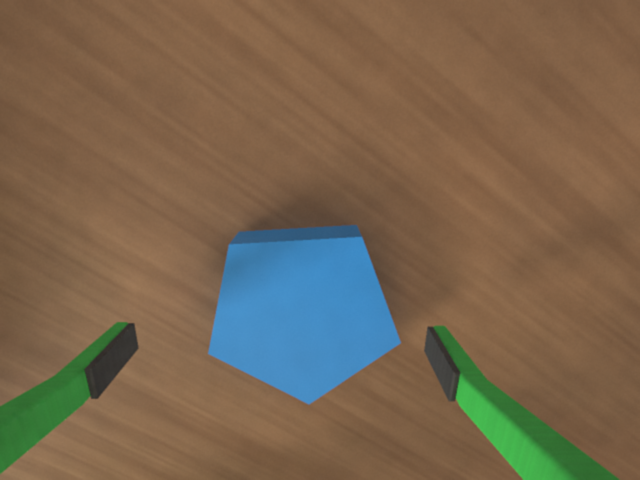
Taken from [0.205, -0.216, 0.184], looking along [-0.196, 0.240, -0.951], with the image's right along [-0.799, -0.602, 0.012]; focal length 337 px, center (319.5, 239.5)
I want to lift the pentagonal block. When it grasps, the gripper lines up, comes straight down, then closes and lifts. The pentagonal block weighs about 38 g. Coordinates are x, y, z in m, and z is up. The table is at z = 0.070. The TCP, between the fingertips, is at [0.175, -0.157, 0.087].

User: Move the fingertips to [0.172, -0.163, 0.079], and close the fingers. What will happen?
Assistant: It's held firmly, and lifts cleanly.
